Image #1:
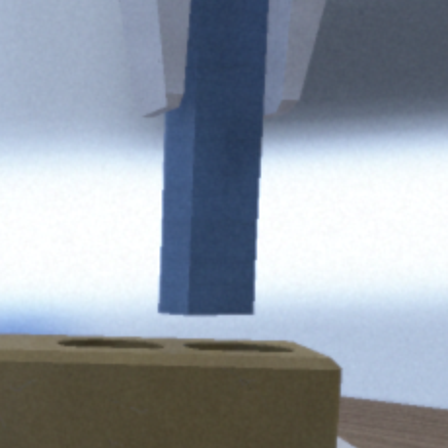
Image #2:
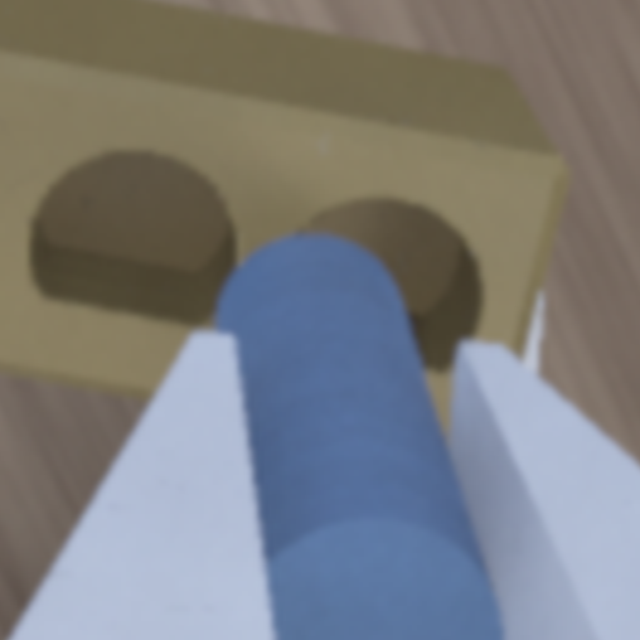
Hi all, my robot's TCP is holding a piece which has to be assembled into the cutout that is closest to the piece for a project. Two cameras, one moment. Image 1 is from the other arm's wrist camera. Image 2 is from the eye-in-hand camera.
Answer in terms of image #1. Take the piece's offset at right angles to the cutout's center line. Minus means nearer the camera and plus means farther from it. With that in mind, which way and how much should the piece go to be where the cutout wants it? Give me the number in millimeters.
+2.4 mm

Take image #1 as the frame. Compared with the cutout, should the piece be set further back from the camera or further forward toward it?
Further back

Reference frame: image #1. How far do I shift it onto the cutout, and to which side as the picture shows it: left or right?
5.3 mm to the right

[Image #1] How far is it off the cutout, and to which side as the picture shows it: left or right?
5.3 mm to the left

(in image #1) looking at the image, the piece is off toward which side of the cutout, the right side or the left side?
the left side
